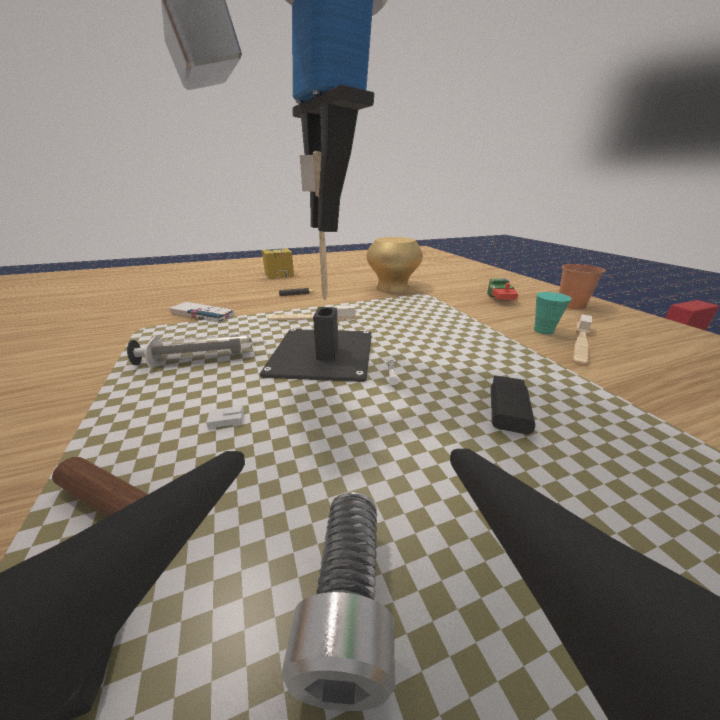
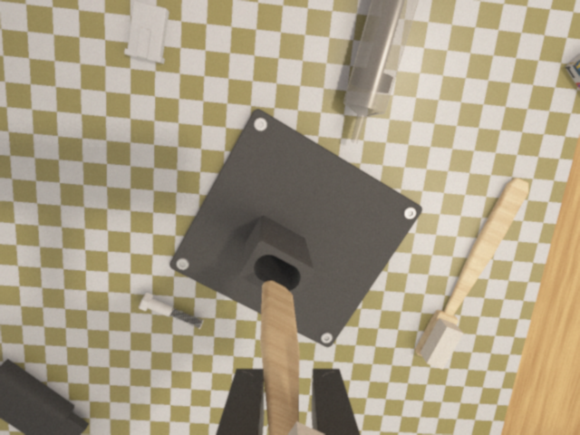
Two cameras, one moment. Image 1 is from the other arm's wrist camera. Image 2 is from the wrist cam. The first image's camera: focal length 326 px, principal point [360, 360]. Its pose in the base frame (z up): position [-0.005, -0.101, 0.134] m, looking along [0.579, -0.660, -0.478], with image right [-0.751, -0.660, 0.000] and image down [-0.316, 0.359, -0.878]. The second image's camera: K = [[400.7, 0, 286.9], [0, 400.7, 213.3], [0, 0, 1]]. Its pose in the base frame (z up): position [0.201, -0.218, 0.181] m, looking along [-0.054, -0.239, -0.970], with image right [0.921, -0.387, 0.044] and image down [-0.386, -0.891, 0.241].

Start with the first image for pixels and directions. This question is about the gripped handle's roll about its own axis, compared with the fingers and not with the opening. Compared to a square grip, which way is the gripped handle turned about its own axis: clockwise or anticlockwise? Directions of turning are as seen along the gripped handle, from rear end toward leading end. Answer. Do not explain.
Clockwise
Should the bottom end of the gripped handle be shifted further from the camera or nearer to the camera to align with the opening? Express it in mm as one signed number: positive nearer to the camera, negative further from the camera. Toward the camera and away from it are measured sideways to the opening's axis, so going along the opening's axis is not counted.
-0.1
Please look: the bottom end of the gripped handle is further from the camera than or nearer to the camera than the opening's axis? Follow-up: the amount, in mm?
Nearer, 0.1 mm
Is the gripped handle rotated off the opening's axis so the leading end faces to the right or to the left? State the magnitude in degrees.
0°
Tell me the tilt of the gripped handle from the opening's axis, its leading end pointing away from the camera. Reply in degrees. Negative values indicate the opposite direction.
0
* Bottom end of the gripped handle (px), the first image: [325, 298]
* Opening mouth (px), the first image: [325, 311]
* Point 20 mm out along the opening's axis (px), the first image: [324, 287]
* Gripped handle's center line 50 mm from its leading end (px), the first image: [321, 231]
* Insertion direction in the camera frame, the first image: [0.00, 0.88, 0.48]
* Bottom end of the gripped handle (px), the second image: [277, 286]
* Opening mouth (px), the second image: [277, 273]
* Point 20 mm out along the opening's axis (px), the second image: [278, 297]
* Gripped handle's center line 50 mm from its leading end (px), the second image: [281, 380]
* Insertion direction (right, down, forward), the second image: [-0.04, -0.24, 0.97]
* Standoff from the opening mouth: 11.1 mm
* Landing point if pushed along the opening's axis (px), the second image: [276, 274]
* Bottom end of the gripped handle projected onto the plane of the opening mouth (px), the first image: [326, 312]
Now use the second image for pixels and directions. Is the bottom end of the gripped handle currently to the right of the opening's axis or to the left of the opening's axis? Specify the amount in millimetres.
Left, 0.3 mm
